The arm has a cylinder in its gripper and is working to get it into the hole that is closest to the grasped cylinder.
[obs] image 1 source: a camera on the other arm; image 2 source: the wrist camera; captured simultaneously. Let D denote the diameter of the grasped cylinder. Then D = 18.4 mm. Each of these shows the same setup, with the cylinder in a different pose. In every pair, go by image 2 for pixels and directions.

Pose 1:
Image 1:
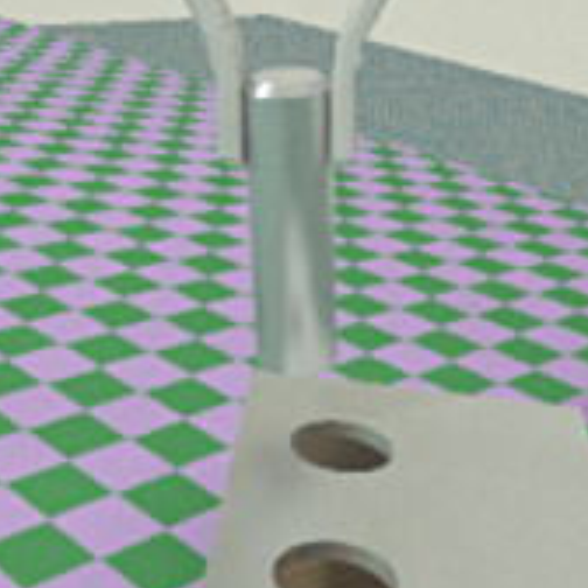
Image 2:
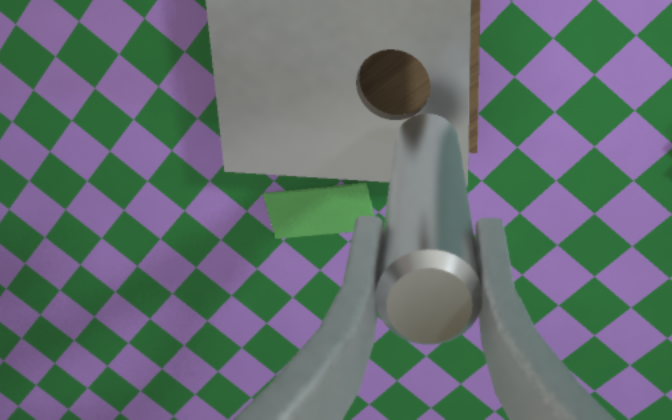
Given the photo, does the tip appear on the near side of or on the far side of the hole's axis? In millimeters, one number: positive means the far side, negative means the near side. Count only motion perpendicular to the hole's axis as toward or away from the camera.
6.8
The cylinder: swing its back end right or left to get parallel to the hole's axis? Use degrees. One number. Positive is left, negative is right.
6.0
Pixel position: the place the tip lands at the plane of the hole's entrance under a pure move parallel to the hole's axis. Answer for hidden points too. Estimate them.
[432, 122]

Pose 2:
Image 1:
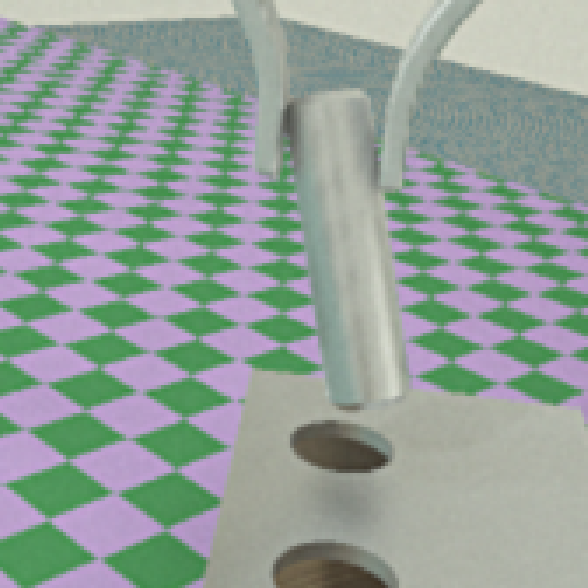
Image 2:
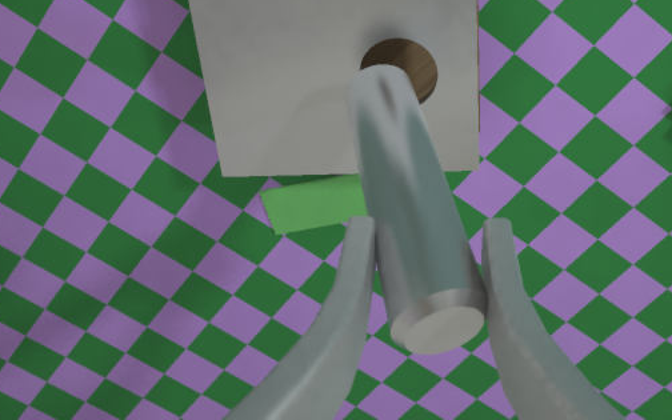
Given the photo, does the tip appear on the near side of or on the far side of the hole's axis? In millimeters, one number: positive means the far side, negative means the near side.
-0.9
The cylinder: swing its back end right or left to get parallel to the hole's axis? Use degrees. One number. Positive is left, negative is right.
18.6
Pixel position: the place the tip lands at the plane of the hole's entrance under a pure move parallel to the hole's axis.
[381, 68]

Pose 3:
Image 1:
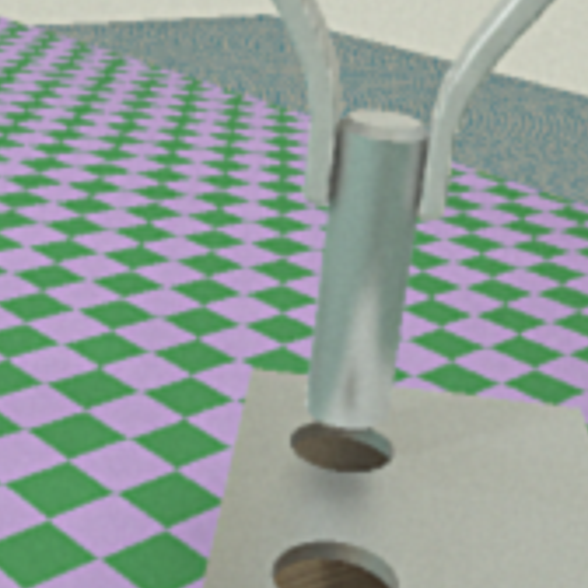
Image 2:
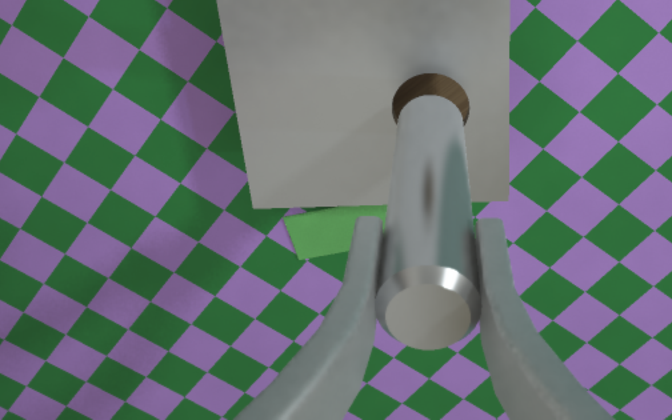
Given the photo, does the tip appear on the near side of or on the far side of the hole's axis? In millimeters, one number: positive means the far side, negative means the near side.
0.0
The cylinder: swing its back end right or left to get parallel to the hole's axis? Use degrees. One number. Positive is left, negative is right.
0.0
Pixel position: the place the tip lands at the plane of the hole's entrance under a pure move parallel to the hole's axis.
[430, 108]

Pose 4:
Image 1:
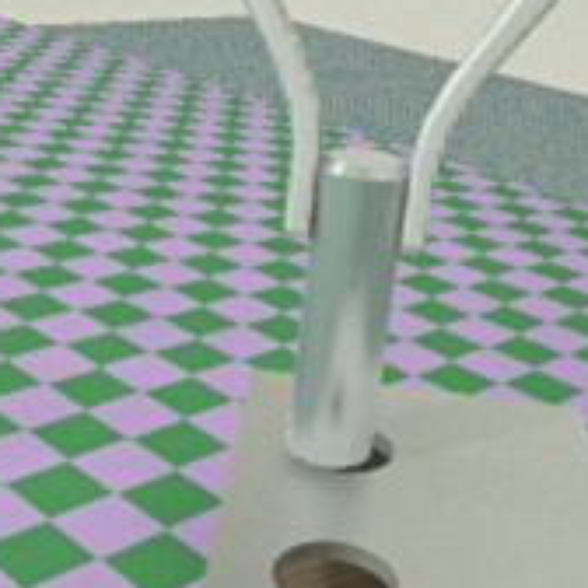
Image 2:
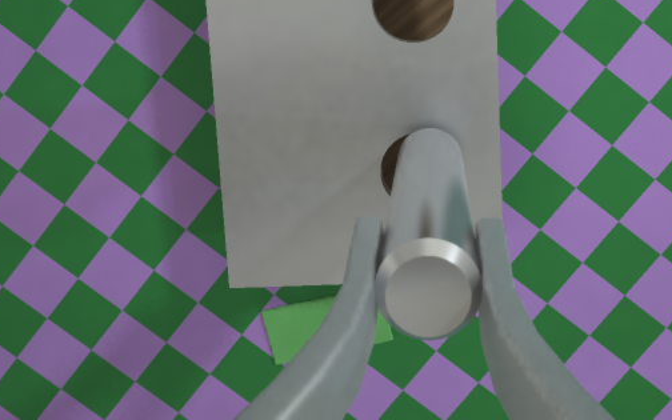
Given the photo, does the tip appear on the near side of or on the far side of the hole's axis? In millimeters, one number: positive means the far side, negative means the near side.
-4.5
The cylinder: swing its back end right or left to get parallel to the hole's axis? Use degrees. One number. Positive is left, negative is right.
0.0
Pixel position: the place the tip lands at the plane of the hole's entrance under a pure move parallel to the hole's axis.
[430, 156]

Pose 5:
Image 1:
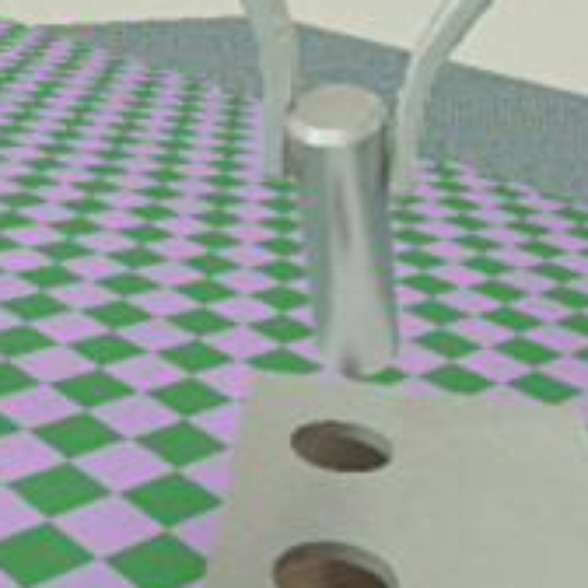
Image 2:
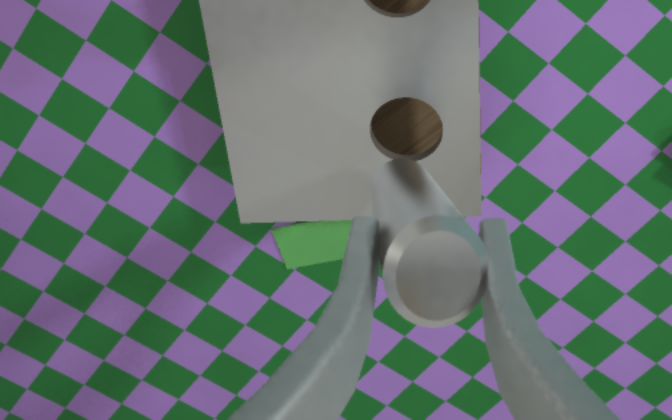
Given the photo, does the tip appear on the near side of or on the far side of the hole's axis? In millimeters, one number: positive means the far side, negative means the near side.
8.1
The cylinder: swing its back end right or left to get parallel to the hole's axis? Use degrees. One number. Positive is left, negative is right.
6.6
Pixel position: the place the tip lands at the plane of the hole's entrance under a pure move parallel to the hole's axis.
[404, 152]

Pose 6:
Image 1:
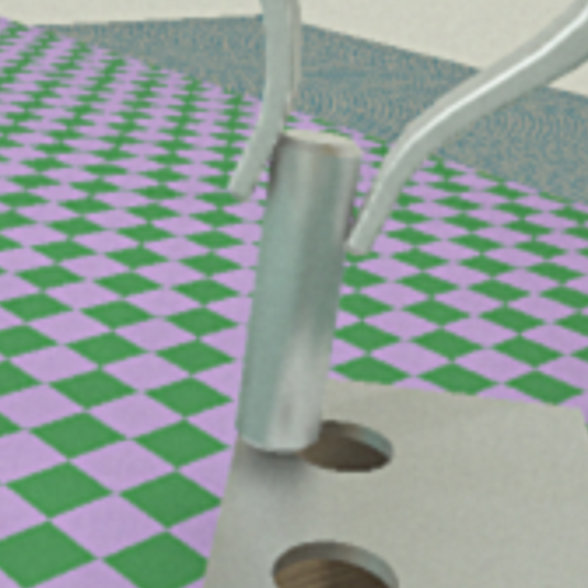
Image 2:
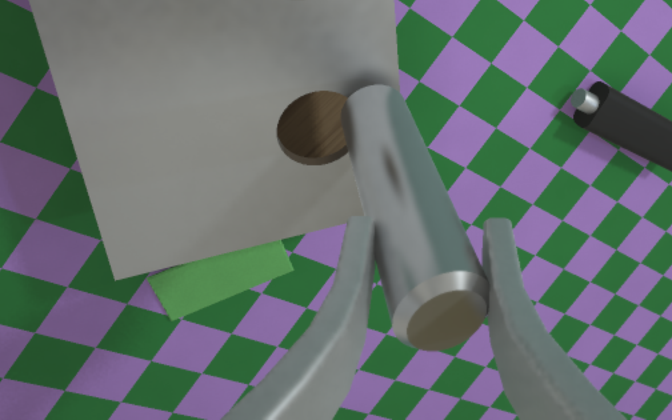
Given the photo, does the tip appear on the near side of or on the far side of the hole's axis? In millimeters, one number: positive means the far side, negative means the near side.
-0.8
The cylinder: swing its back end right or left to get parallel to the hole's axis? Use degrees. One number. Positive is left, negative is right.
-2.7
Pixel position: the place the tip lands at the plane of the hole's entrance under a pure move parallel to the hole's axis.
[371, 106]
